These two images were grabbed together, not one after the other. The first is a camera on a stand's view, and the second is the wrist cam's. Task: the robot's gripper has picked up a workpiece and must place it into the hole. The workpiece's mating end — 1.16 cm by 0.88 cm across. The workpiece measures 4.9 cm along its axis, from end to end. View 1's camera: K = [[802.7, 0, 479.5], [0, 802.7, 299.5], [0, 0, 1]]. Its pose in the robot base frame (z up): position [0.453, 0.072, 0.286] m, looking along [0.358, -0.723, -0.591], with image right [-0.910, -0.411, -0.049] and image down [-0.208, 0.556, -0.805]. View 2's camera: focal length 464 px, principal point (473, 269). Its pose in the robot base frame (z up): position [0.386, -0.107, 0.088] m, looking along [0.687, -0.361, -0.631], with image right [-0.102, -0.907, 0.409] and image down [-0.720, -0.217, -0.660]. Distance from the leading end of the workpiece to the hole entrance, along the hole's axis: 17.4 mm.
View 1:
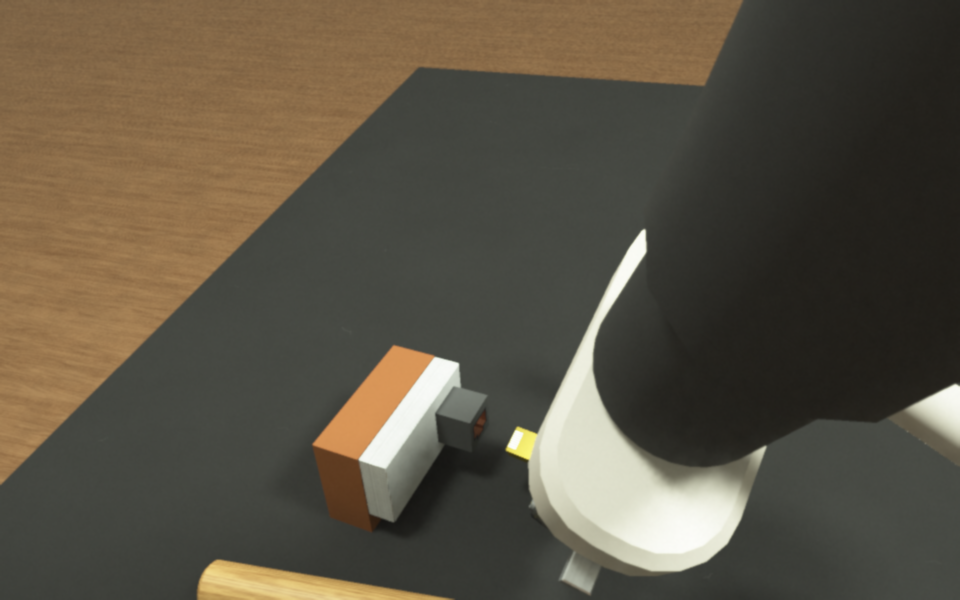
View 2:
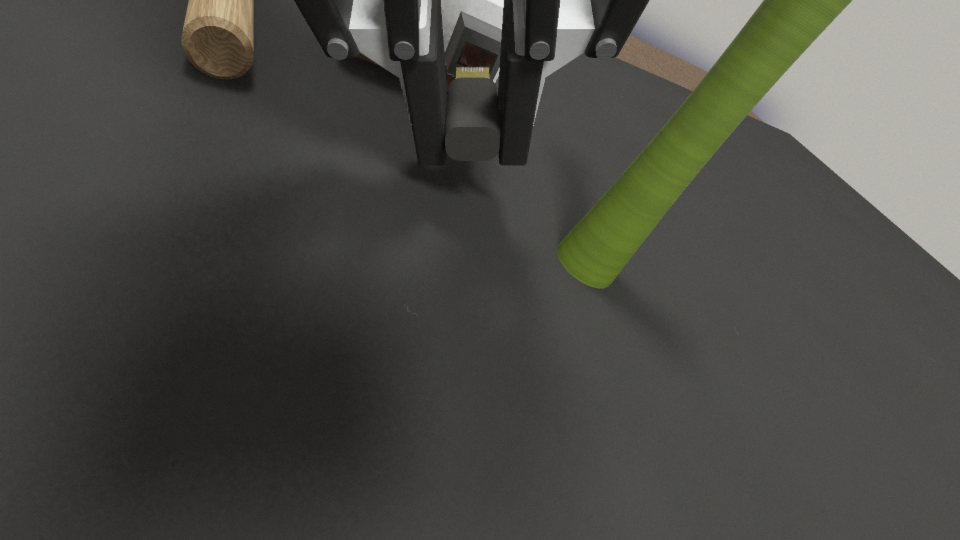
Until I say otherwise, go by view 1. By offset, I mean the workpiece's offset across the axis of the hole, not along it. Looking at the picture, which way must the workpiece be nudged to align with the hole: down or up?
Up

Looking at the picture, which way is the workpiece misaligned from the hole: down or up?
Down

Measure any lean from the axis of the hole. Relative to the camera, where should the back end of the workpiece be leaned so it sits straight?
Away from the camera

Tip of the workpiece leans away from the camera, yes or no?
Yes

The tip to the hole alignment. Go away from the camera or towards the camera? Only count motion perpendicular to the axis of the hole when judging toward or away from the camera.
Away

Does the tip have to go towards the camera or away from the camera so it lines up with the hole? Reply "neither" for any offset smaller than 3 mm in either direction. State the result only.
neither

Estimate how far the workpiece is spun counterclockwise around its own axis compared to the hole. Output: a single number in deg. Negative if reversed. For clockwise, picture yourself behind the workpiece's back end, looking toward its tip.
24

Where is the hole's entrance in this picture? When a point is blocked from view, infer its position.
(479, 423)

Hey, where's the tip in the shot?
(512, 441)

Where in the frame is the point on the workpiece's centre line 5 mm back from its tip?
(522, 445)

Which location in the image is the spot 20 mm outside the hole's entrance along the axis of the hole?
(521, 435)

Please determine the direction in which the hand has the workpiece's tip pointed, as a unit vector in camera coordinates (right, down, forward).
[-0.86, -0.27, 0.43]

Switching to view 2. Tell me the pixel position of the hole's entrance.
(477, 59)

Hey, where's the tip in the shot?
(472, 76)

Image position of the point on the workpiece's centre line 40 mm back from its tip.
(472, 128)

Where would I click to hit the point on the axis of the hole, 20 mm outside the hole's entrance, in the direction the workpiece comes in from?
(483, 81)

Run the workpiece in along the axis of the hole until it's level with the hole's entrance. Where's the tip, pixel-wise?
(468, 57)

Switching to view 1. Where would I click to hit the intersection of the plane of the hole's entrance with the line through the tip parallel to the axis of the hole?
(476, 430)

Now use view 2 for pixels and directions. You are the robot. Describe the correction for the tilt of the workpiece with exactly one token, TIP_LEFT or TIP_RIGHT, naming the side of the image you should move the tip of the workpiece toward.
TIP_LEFT

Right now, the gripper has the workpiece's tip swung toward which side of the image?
Right
